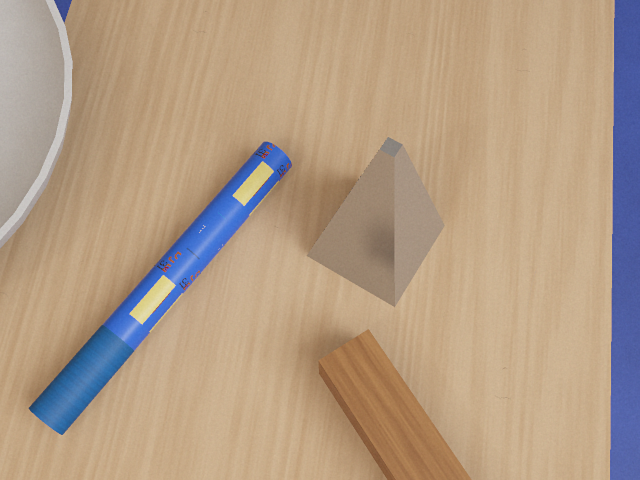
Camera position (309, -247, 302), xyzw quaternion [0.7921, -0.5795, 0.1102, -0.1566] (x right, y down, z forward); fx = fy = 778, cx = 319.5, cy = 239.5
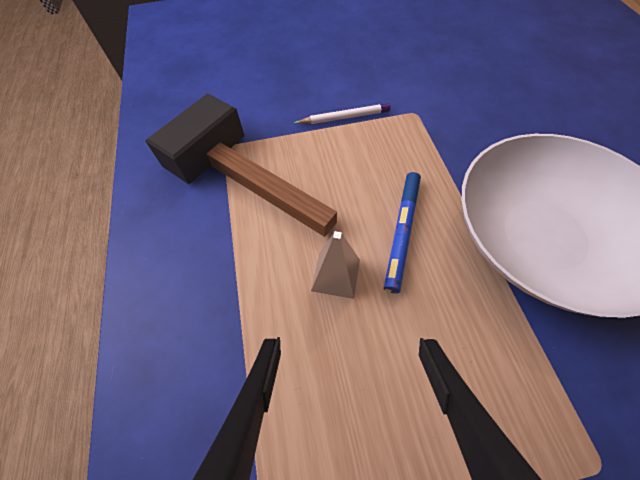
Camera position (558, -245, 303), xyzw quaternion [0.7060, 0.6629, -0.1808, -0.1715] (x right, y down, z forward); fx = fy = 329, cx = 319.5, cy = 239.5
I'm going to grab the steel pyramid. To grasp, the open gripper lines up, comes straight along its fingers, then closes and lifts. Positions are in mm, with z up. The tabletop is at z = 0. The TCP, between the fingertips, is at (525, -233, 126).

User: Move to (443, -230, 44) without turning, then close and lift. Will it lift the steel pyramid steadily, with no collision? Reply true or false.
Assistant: false

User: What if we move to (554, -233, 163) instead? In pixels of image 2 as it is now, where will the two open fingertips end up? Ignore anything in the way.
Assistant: (267, 404) and (457, 406)

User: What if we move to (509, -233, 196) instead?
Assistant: (255, 261) and (456, 261)
